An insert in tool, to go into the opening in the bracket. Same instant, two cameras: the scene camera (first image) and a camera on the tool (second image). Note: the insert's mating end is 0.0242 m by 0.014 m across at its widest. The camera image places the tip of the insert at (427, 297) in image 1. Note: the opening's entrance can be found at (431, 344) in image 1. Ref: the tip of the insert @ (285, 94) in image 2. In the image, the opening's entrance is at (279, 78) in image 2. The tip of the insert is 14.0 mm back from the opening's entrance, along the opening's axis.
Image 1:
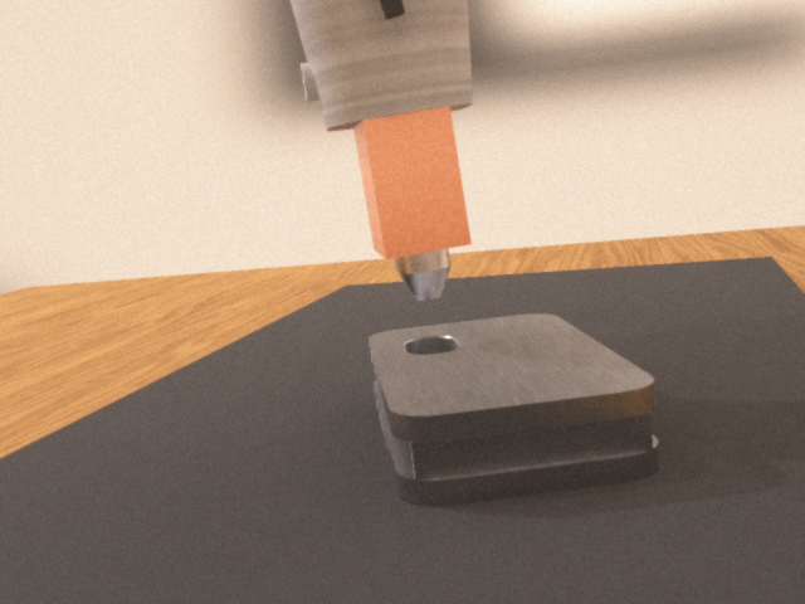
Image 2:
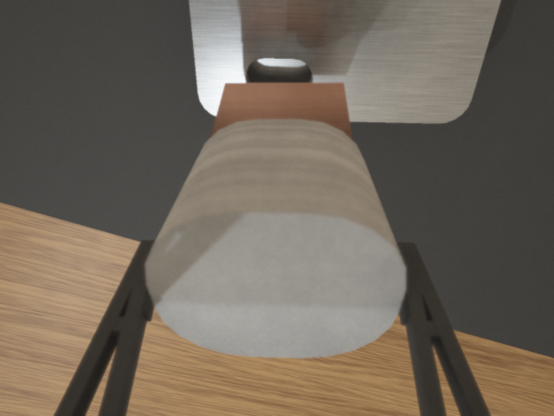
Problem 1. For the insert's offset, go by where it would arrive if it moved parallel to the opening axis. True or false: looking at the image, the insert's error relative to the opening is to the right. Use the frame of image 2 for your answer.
True

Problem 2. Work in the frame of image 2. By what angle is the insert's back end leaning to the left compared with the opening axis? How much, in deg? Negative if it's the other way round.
1

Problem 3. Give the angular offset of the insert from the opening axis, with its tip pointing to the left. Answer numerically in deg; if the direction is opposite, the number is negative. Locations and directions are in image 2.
-1

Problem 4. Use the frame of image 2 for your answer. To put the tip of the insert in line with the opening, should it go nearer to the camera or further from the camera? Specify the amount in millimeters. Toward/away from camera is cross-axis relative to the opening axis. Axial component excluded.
further, 0.1 mm

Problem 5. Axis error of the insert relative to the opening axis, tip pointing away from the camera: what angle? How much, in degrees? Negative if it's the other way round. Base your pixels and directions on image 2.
-4

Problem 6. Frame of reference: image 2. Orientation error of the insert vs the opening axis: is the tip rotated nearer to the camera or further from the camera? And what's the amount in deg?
nearer, 4°
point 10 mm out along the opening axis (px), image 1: (428, 309)
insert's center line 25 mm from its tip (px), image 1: (413, 207)
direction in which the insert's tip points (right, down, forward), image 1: [0.16, 0.98, 0.14]
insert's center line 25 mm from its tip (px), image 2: (283, 133)
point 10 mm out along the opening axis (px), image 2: (278, 89)
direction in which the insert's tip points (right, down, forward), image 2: [0.04, -0.66, 0.75]
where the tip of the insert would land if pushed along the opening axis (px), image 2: (285, 78)
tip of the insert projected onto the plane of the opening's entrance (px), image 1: (432, 346)

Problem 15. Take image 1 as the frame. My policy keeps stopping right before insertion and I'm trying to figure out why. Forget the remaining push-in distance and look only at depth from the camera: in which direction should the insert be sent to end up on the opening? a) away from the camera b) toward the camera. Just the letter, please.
a

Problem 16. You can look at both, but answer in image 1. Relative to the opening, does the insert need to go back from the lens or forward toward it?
Back from the lens, 2.4 mm.

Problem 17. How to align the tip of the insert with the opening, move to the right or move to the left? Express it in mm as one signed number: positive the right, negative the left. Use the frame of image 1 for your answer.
-0.3
